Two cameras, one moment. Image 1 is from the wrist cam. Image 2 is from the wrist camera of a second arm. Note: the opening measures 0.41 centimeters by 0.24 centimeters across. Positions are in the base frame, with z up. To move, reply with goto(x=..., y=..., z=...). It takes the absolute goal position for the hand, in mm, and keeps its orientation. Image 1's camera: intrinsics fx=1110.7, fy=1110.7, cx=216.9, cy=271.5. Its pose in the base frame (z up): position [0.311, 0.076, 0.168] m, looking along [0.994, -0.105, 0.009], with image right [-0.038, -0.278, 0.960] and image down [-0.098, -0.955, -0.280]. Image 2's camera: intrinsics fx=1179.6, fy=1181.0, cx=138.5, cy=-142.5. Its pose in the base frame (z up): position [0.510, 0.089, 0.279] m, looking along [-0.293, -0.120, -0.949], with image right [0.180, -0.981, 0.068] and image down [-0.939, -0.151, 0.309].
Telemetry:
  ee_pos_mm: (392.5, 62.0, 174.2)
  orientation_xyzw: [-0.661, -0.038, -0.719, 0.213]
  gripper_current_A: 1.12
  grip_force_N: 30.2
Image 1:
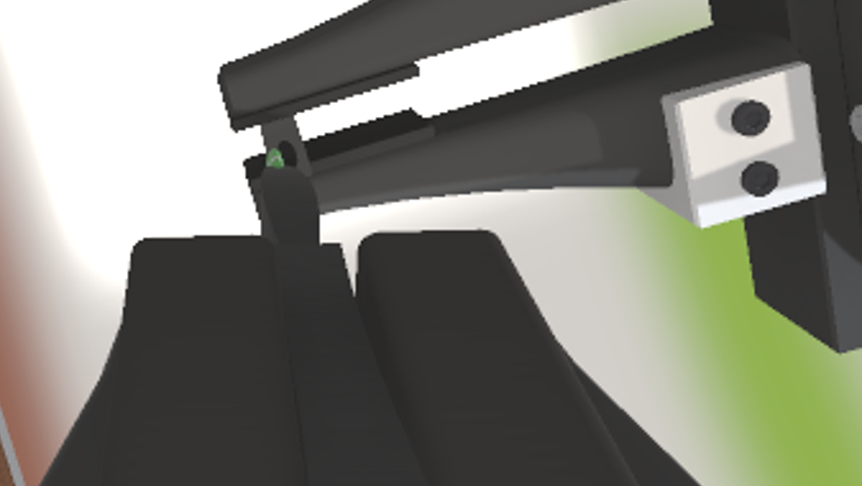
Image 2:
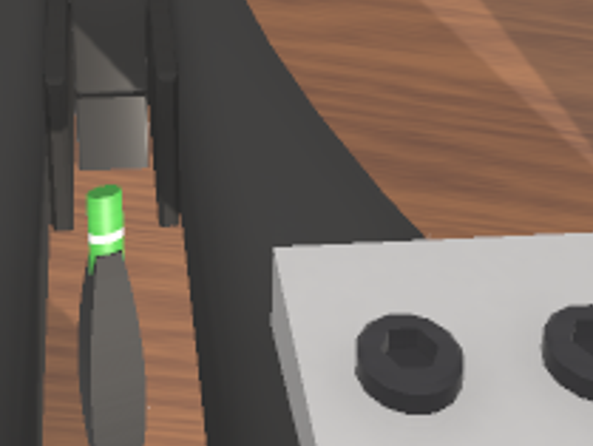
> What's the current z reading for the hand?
174.2 mm

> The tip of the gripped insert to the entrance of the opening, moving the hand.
goto(x=398.3, y=62.2, z=176.5)

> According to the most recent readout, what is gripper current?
1.12 A
